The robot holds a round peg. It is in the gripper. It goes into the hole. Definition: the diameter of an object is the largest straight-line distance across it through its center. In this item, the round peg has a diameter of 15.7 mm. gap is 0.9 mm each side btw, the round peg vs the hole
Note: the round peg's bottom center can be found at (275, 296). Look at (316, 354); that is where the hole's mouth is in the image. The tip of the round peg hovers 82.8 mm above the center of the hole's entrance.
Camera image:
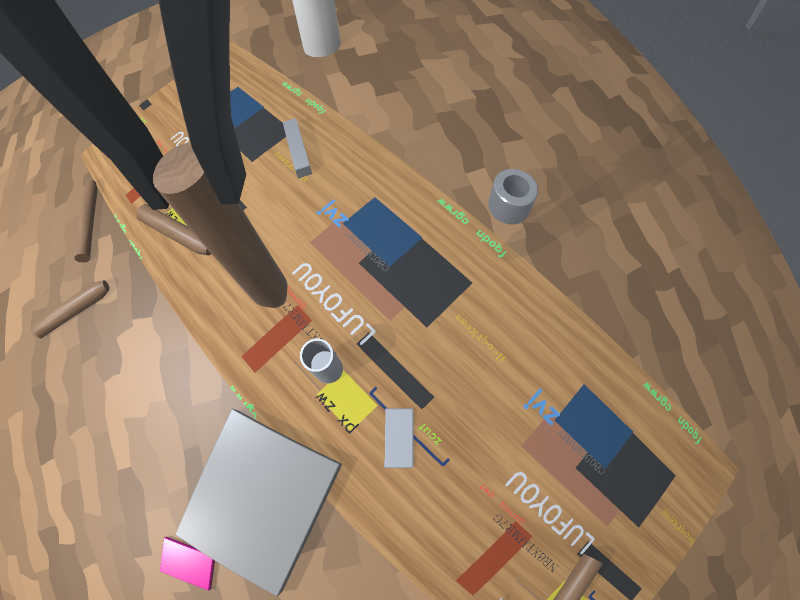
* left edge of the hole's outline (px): (302, 354)
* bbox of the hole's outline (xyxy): [302, 340, 330, 369]
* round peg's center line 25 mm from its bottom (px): (256, 271)
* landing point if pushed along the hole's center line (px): (315, 346)
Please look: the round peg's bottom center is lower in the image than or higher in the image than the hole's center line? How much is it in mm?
5 mm higher
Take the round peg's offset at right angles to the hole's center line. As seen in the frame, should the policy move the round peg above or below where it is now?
Below
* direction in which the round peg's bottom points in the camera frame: [0.02, 0.35, 0.94]
